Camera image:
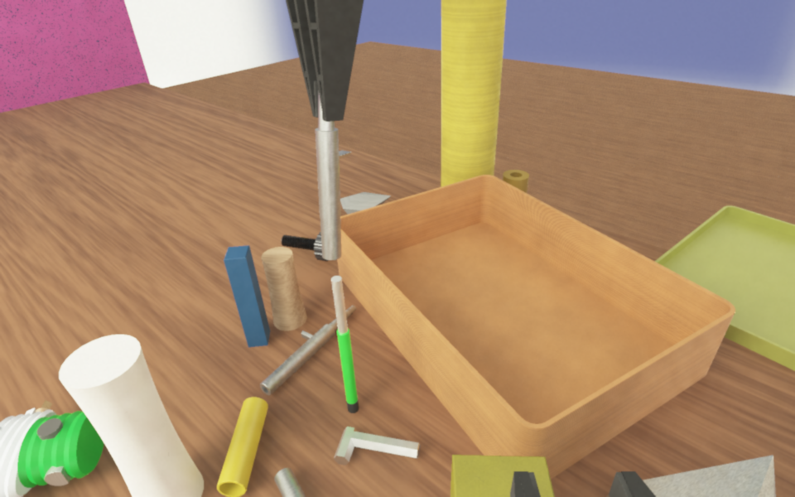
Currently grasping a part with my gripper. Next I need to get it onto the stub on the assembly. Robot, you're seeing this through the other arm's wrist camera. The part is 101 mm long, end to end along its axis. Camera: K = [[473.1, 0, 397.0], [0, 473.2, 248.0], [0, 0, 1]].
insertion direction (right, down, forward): [0.03, 0.84, 0.54]
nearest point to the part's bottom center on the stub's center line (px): (334, 266)
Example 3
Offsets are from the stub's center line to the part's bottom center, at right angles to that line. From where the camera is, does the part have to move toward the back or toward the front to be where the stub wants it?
front
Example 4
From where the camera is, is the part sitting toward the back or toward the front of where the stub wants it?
back
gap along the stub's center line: 8.0 mm
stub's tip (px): (336, 278)
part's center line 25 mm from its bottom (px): (330, 213)
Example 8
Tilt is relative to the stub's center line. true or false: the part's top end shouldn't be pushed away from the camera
true
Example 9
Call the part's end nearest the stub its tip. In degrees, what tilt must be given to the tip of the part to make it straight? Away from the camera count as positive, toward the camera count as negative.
+7°
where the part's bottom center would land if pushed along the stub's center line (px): (333, 268)
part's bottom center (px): (332, 256)
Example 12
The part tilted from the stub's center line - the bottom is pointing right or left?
left
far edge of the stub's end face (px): (336, 275)
